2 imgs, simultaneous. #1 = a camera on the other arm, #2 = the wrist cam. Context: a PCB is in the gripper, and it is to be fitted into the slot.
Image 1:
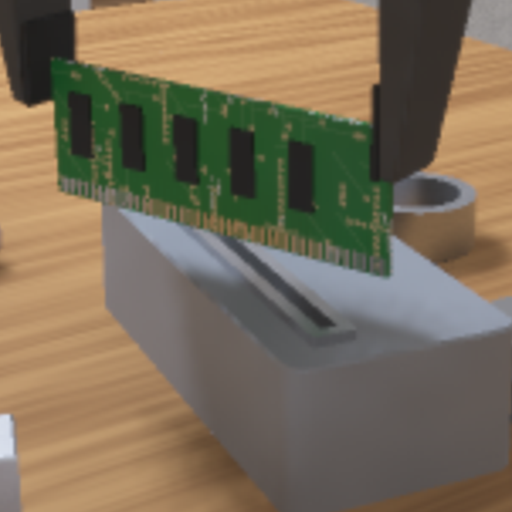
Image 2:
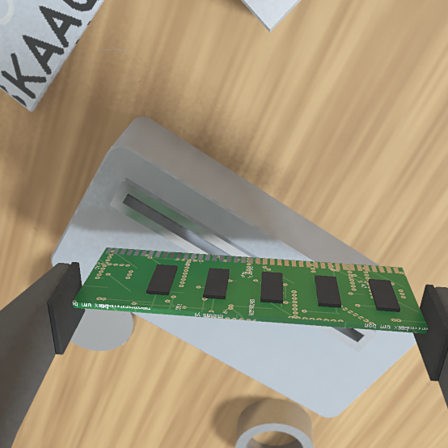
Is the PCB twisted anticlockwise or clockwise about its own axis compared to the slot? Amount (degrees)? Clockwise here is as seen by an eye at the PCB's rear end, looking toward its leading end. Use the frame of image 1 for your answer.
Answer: anticlockwise, 31°

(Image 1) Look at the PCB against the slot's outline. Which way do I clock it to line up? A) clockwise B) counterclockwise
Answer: A

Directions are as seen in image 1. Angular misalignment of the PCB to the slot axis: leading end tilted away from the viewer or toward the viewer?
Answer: away

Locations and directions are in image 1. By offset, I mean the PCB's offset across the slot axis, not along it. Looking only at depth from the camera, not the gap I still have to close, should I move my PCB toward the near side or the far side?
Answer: Toward the far side.

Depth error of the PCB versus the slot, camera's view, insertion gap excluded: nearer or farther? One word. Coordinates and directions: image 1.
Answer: nearer
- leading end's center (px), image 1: (214, 231)
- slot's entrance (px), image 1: (241, 250)
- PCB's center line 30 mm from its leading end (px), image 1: (210, 91)
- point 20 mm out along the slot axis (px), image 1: (240, 160)
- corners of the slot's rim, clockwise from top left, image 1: (163, 190), (178, 188), (337, 325), (320, 328)
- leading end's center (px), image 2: (252, 259)
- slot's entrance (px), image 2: (249, 272)
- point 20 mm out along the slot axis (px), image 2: (247, 309)
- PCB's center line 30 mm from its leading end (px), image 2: (246, 317)
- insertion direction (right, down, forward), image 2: [0.07, -0.51, 0.86]
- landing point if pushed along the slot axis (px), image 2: (252, 248)
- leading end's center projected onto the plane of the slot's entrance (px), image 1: (215, 262)

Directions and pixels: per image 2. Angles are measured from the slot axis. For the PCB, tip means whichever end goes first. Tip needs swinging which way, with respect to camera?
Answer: Toward the camera.

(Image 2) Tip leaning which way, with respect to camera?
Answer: Away from the camera.
